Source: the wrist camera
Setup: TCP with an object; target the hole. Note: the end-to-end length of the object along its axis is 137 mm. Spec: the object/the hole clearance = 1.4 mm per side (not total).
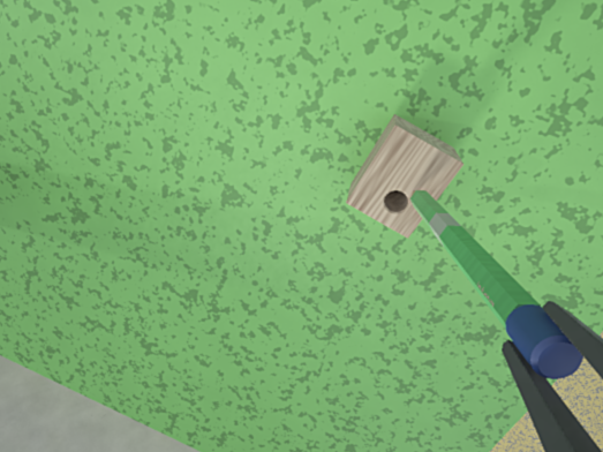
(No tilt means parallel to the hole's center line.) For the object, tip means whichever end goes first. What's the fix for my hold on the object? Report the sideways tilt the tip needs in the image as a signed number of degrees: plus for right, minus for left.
10°
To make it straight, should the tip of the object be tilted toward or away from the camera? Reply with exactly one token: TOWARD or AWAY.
TOWARD
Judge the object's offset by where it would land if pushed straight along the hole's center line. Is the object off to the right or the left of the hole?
It's off to the right.
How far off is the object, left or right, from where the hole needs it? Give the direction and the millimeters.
10 mm right
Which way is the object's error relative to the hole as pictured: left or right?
Right
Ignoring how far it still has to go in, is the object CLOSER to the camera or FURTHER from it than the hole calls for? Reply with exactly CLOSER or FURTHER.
CLOSER
